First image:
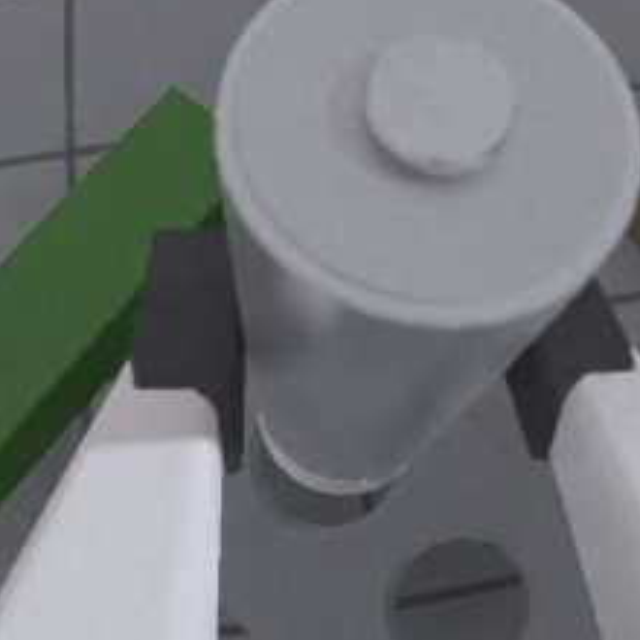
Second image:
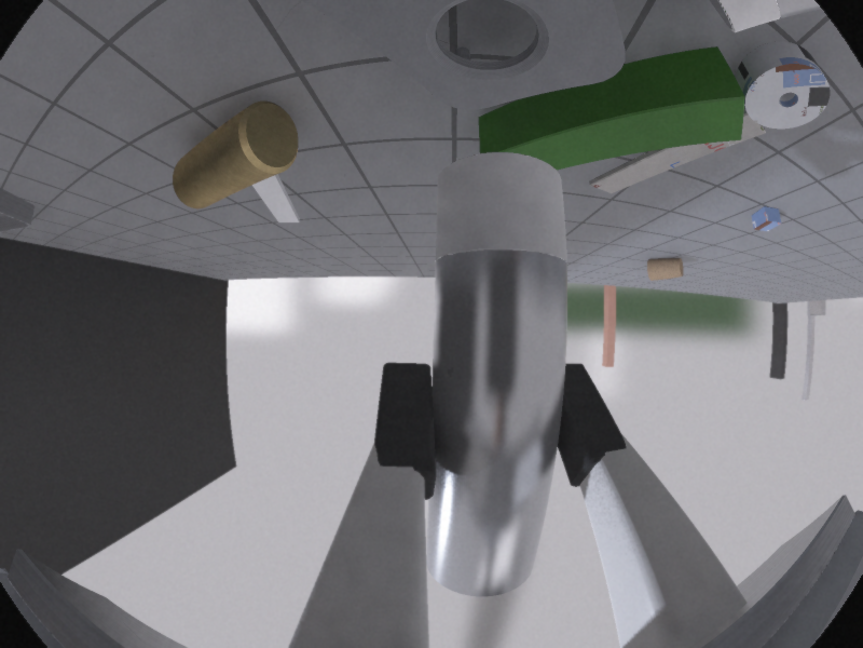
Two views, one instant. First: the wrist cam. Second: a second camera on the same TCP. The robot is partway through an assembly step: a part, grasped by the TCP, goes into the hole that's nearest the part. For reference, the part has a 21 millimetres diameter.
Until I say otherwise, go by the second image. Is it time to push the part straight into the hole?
Yes. It's lined up and straight, so guide it straight in.
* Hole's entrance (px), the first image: (329, 456)
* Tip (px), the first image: (343, 411)
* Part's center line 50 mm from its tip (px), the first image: (390, 265)
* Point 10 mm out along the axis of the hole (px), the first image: (332, 447)
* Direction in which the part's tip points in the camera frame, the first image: [-0.03, 0.41, 0.91]
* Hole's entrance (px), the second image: (488, 41)
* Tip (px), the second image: (499, 182)
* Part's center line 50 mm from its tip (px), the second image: (490, 477)
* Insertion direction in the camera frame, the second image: [0.03, -1.00, 0.01]
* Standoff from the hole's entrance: 37.9 mm
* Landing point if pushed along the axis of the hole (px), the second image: (487, 42)
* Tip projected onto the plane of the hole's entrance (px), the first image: (329, 455)
